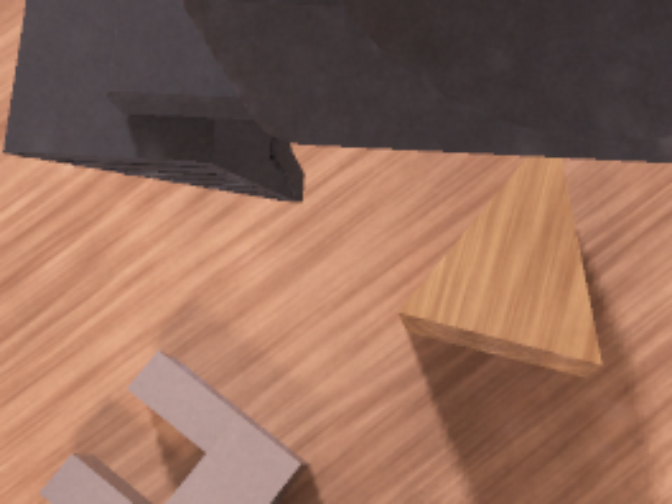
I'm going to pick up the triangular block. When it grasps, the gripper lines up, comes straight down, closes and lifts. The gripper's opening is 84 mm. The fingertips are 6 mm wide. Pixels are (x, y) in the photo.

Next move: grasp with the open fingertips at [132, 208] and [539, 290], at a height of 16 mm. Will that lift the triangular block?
No.
